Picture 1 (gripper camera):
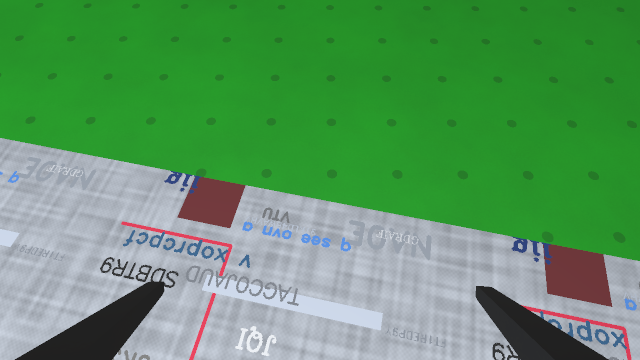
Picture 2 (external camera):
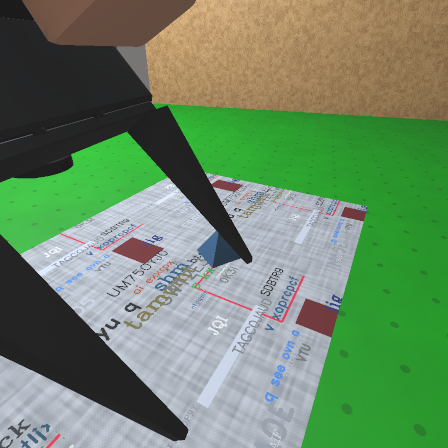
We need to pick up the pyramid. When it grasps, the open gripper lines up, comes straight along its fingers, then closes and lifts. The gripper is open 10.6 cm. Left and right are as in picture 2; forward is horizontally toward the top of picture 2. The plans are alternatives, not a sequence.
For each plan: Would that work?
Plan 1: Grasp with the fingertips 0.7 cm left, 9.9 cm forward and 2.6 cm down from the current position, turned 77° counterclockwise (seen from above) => No.
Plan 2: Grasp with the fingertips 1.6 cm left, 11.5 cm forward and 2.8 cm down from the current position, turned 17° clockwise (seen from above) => No.
